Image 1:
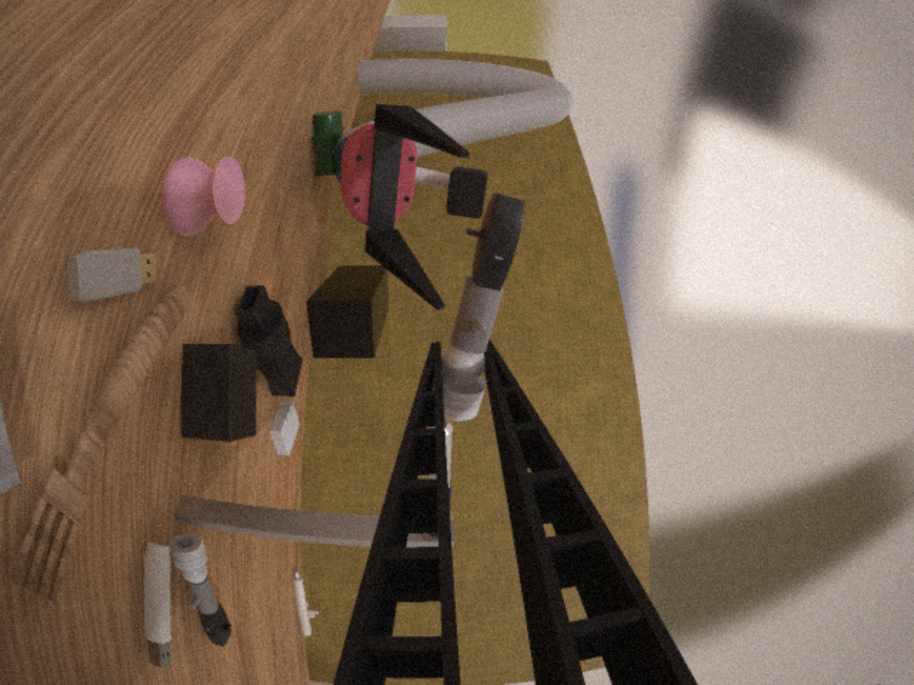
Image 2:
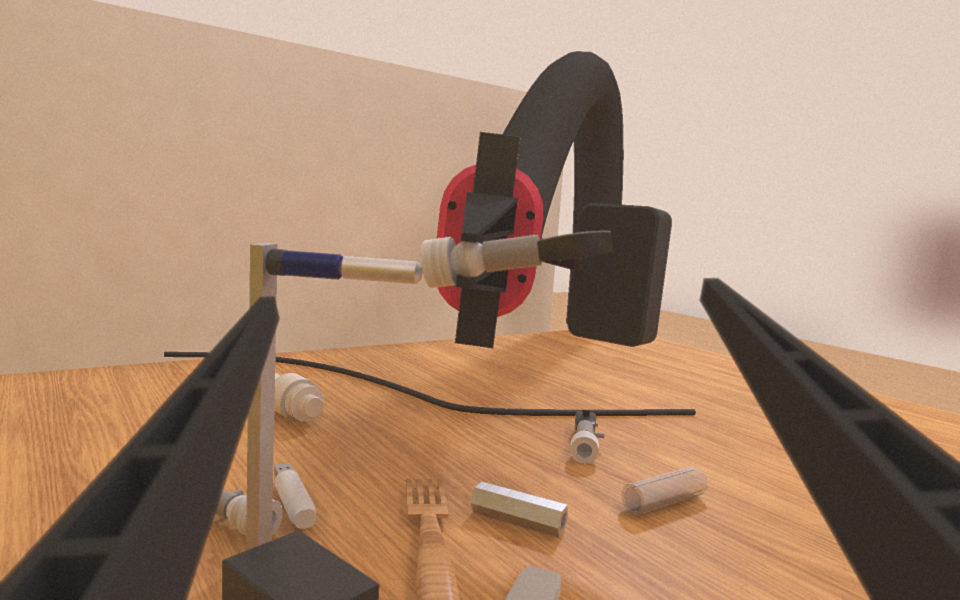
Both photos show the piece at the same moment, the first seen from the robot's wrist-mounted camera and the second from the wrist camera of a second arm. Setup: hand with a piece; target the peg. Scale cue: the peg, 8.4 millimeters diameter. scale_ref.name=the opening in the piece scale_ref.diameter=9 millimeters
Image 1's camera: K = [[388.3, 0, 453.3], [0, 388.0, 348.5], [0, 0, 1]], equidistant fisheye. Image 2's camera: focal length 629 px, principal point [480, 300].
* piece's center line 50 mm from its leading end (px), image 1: [494, 248]
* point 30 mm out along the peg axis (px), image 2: [502, 279]
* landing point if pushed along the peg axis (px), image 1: [451, 413]
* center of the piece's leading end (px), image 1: [451, 405]
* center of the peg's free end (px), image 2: [421, 273]
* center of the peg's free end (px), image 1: [439, 423]
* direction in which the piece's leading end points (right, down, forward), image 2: [-0.97, 0.11, 0.19]
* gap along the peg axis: 3.1 mm
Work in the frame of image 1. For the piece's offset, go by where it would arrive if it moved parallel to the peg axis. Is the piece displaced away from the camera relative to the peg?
Yes
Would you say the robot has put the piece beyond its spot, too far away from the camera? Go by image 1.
Yes
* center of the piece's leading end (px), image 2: [427, 264]
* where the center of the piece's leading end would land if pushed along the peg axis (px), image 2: [418, 263]
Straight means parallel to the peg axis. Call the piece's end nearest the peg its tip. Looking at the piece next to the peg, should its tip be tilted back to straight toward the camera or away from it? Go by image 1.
Its tip should be tilted back away from the camera.
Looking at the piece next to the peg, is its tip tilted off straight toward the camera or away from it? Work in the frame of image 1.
Its tip is tilted off toward the camera.
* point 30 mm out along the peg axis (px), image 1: [440, 336]
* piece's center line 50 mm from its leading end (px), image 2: [568, 246]
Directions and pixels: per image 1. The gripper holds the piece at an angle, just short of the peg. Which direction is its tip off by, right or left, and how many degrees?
Left, 11 degrees
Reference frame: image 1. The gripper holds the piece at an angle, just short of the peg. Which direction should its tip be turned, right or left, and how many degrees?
Right, 11 degrees
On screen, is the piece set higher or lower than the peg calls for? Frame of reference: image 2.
higher
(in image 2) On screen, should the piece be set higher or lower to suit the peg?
lower
